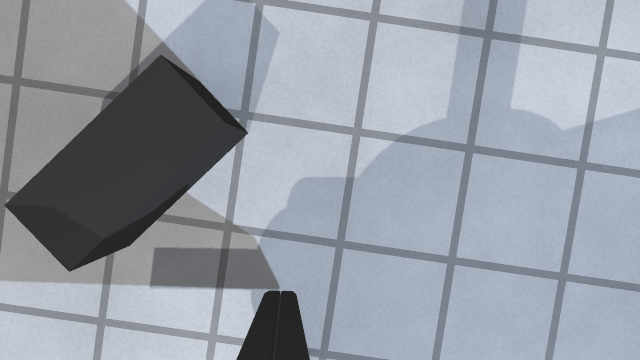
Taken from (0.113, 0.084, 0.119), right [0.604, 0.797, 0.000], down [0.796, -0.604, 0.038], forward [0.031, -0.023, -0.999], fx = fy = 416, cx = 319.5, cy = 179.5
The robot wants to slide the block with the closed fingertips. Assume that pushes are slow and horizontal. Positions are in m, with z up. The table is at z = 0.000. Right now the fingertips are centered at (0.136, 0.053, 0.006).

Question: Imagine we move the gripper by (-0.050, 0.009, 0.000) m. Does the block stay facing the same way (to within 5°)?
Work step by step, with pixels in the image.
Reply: The push goes from (281, 298) to (195, 133).
In the image, it goes mostly up.
The center of mass is at (142, 164). Projected to the push's height, it's at (155, 164).
The push's line passes right of the center of mass.
Pushing up, right of the center of mass, turns it counterclockwise.
Answer: No.

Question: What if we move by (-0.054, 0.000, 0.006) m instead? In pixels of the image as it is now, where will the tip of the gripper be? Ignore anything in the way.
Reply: (150, 138)

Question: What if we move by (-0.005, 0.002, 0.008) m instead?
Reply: (271, 289)
